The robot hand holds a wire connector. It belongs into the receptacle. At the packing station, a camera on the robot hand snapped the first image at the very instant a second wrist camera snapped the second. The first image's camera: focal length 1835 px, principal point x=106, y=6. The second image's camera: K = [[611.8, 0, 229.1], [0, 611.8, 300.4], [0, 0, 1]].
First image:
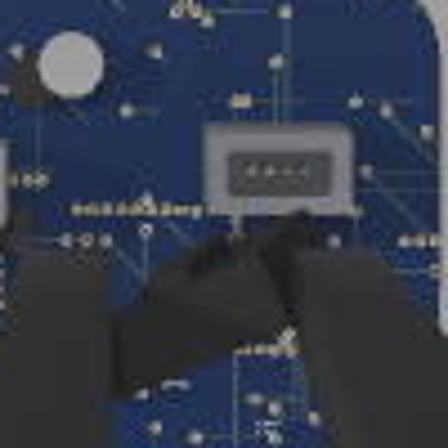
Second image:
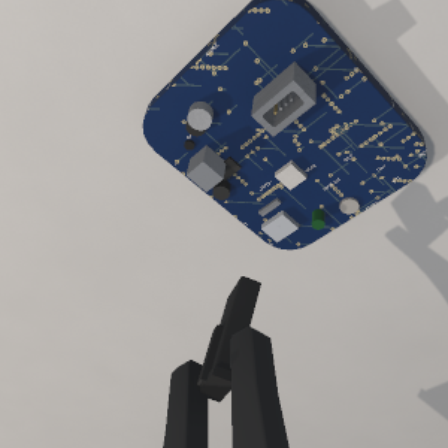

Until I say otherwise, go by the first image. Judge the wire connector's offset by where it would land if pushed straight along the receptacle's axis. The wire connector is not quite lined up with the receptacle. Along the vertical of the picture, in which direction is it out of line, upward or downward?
Upward
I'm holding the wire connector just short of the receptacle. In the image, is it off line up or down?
up
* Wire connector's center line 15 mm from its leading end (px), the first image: x=213, y=302
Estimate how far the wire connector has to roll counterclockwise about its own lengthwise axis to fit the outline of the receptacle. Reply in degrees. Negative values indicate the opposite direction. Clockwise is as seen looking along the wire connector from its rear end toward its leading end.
-25.9
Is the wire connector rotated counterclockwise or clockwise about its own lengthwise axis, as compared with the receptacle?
Counterclockwise
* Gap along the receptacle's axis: 64.9 mm
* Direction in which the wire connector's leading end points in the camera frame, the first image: [0.26, -0.05, 0.96]
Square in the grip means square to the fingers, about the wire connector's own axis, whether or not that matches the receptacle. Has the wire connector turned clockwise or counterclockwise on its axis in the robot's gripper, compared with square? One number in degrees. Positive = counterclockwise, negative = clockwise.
26.1
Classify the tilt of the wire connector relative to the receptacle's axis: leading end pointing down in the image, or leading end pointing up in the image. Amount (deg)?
1.3° up
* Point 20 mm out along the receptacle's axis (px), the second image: x=280, y=151
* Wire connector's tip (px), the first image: x=253, y=262
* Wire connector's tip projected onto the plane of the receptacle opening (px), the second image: x=262, y=122
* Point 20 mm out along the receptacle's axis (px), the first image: x=295, y=197
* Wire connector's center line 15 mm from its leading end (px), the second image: x=226, y=351
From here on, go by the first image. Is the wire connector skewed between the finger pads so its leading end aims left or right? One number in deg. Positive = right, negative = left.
15.0
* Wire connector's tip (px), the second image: x=244, y=290
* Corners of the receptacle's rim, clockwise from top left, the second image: x=261, y=116, x=292, y=90, x=305, y=103, x=273, y=128
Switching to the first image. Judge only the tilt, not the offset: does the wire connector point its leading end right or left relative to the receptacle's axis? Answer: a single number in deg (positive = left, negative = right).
-14.0
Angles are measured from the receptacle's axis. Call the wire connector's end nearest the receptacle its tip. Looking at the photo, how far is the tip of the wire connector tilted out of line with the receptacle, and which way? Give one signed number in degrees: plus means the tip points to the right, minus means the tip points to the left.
14.0°
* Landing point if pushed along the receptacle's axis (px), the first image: x=216, y=165
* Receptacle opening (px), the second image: x=283, y=109
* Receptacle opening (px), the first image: x=279, y=173
